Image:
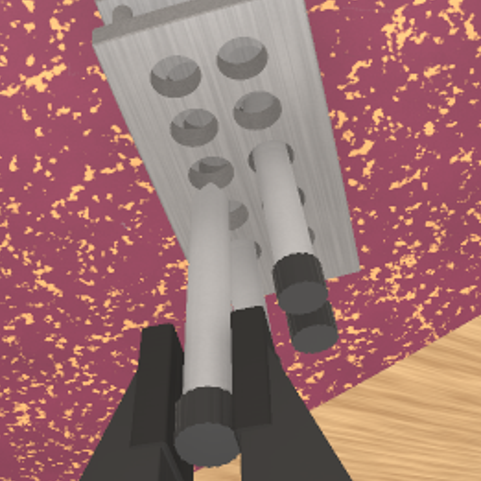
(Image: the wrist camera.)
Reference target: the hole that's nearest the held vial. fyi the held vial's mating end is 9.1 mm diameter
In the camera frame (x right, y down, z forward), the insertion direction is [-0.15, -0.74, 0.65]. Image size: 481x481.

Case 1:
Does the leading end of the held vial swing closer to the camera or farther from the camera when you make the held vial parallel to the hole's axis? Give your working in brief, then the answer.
Leading end at (210, 186)
50 mm back along its center line: (209, 310)
If it were straight, that would be at (233, 346)
The difference has a component of 33.1 px closer to the camera
At about 2.96 px/mm, that's 33.1 / 2.96 = 11.2 mm
Its back end leans asin(11.2 / 50) = 13° that way, so its leading end points farther from the camera
Answer: Closer
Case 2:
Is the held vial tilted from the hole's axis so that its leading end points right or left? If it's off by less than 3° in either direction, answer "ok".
Right
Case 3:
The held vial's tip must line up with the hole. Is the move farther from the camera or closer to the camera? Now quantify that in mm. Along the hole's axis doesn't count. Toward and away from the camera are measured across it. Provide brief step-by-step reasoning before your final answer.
Leading end at (210, 186), hole at (211, 174)
Gap along the axis ≈ 8.1 mm
Pushed straight in, it lands at (207, 165)
Its miss has a component of 8.8 px closer to the camera
Scale that way ≈ 2.88 px/mm
Offset = 8.8 / 2.88 = 3.1 mm
Answer: 3.1 mm farther
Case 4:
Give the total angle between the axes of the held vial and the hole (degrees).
14
